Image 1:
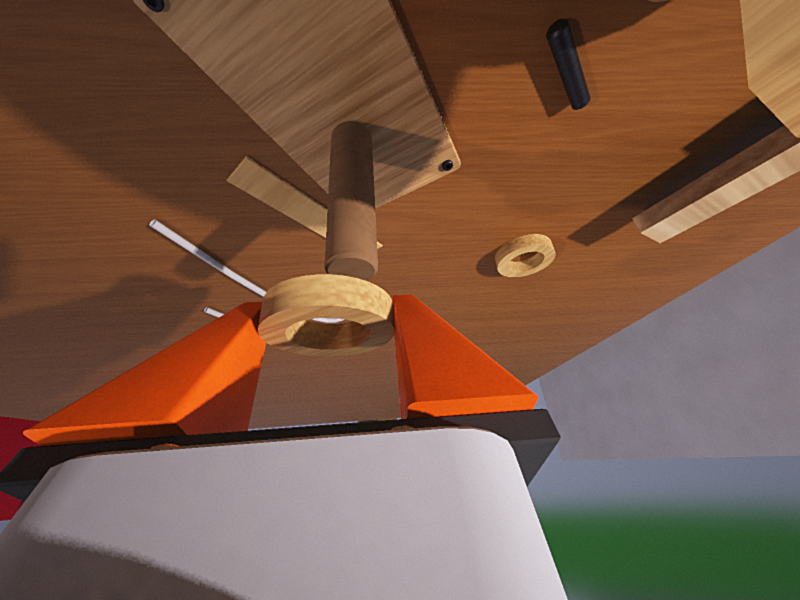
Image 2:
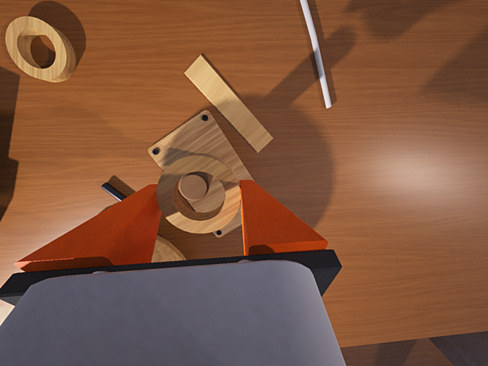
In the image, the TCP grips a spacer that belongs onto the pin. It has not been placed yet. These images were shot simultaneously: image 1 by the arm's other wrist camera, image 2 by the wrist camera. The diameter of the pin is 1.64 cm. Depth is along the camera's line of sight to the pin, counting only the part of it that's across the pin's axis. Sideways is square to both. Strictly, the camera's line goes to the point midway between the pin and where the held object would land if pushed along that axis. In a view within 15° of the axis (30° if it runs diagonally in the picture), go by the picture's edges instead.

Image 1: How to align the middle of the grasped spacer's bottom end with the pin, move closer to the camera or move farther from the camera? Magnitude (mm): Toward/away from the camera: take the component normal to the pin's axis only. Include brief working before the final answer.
Image 1: leading end at (330, 307), pin at (351, 271)
Image 2: leading end at (202, 190), pin at (193, 187)
Let g be the gap along the axis, d the offset away from image 1's camera, and s the offset to the right in image 1
s ≈ -6.0 mm
In image 1 it looks 10.7 mm out along the axis: 0.83 g + 0.55 d + 0.02 s = 10.7
In image 2 it looks -0.6 mm out along the axis: 0.36 g - 0.84 d + 0.41 s = -0.6
Solving: g = 11.3 mm, d = 2.6 mm
So: closer, 2.6 mm
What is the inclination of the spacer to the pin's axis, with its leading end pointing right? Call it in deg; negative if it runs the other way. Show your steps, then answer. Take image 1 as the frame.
Leading end at (330, 307)
10 mm back along its center line: (329, 339)
If it were straight, that would be at (329, 339)
The difference has a component of 0.0 px left
At about 3.69 px/mm, that's 0.0 / 3.69 = 0.0 mm
Its back end leans asin(0.0 / 10) = 0° that way
So: 0
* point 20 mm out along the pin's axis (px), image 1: (351, 332)
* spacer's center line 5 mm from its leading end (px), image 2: (200, 194)
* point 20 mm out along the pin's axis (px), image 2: (185, 201)
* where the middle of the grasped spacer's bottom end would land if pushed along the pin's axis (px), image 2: (204, 183)
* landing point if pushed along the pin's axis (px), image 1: (331, 275)
